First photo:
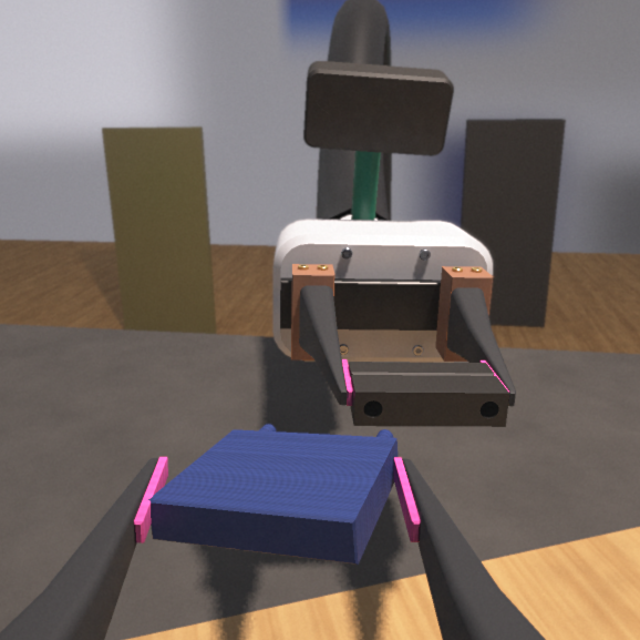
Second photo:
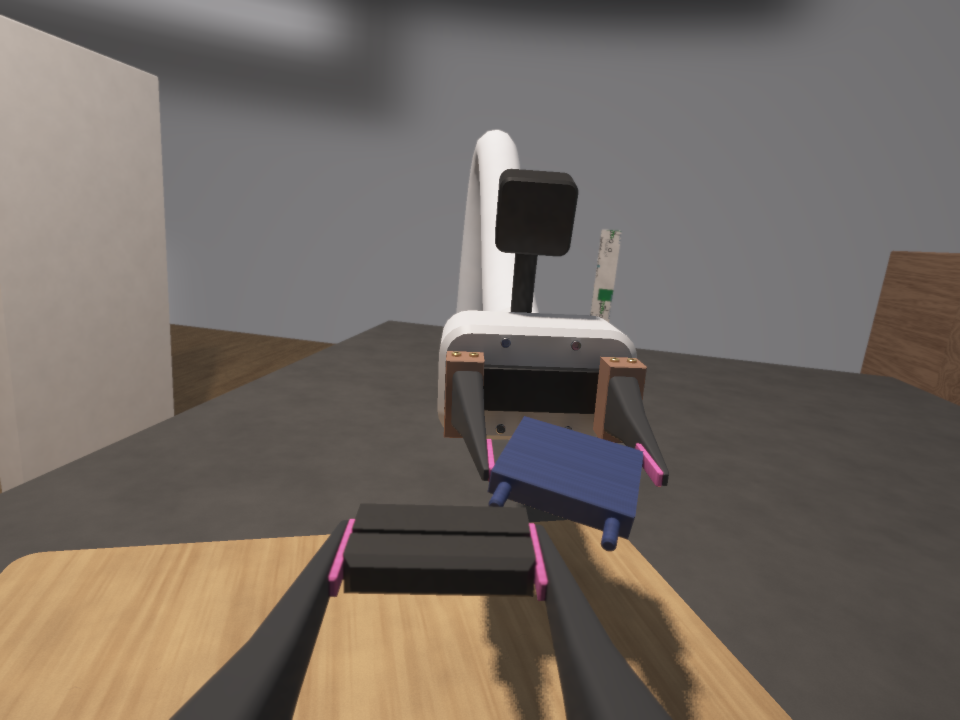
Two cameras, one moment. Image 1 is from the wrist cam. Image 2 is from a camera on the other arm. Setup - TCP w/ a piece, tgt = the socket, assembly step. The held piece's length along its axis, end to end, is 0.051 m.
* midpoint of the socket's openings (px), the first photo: (431, 409)
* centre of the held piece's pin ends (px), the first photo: (326, 433)
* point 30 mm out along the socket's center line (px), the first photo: (458, 468)
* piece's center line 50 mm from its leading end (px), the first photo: (248, 528)
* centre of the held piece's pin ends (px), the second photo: (549, 526)
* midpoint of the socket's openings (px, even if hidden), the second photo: (443, 523)
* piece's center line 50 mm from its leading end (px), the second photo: (579, 444)
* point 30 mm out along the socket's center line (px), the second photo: (446, 471)
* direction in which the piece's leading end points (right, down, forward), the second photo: [-0.33, 0.33, -0.89]
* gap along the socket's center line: 0.64 cm
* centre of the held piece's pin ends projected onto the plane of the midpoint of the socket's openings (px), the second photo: (553, 539)
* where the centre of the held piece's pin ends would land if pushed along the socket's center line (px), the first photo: (325, 422)
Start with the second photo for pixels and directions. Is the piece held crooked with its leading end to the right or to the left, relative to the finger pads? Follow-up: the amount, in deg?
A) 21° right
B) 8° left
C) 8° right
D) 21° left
D
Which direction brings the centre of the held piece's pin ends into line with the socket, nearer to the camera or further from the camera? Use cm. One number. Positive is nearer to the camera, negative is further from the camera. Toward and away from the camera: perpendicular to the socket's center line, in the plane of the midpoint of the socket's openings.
0.86
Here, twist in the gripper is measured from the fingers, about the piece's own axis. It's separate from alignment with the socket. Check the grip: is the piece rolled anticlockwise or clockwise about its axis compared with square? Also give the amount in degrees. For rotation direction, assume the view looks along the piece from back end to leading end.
anticlockwise, 6°
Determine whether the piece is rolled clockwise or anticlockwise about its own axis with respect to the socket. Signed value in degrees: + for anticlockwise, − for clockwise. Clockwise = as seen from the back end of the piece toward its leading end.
7
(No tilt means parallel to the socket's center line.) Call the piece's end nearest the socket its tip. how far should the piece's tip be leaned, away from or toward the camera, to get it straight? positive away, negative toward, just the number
-3°
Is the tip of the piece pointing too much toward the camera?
No
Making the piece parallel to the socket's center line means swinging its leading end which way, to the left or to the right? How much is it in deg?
right, 21°
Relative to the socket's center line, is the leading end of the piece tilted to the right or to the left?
left
